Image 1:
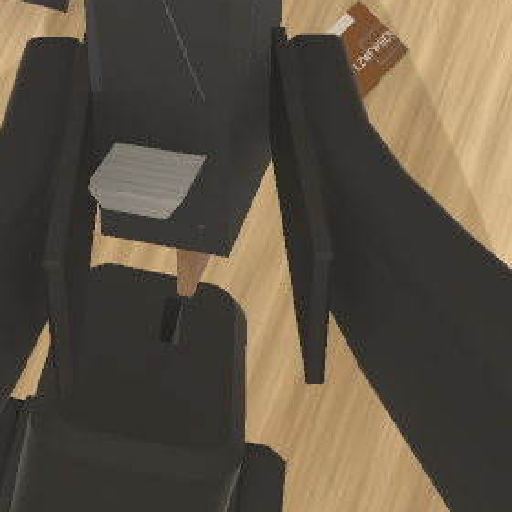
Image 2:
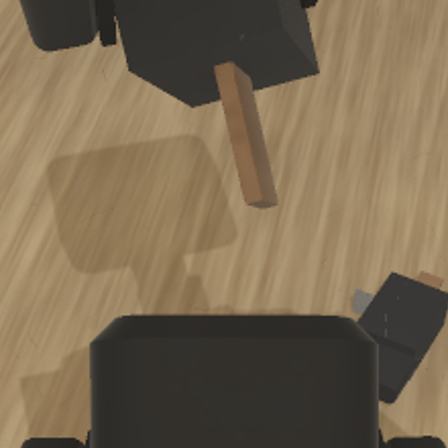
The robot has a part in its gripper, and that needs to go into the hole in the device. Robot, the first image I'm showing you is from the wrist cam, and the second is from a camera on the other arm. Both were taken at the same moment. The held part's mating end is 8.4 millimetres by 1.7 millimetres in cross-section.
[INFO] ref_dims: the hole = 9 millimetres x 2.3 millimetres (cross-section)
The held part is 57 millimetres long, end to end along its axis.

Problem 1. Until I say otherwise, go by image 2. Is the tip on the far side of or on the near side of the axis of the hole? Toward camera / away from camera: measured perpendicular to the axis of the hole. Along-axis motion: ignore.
Near side
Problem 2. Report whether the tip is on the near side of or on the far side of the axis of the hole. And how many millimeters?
6.4 mm to the near side
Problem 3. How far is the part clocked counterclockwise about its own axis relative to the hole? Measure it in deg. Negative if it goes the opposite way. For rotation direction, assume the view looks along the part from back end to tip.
-14
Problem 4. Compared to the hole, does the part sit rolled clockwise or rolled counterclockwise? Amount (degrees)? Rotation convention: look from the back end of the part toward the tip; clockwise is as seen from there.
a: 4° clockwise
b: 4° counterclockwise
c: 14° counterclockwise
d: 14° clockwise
d
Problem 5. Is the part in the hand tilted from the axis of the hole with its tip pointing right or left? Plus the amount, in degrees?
13° right
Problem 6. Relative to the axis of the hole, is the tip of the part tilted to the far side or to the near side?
Far side
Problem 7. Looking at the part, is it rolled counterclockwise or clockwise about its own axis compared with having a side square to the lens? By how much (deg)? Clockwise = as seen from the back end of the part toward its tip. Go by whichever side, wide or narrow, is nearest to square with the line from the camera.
10° clockwise
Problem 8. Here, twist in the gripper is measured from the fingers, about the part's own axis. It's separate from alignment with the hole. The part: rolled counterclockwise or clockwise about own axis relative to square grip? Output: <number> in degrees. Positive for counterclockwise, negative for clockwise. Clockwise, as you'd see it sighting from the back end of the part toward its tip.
-18
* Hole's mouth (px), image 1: (171, 319)
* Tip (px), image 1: (195, 273)
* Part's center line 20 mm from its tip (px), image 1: (194, 127)
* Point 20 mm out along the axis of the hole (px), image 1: (206, 186)
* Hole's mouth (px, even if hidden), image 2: (253, 339)
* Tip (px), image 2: (262, 204)
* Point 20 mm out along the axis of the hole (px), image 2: (252, 137)
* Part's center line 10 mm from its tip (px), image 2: (238, 96)
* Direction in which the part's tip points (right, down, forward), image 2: [0.22, 0.96, 0.16]
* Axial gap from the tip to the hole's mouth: 12.0 mm
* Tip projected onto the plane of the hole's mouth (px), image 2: (263, 332)
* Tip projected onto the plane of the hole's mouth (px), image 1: (173, 354)
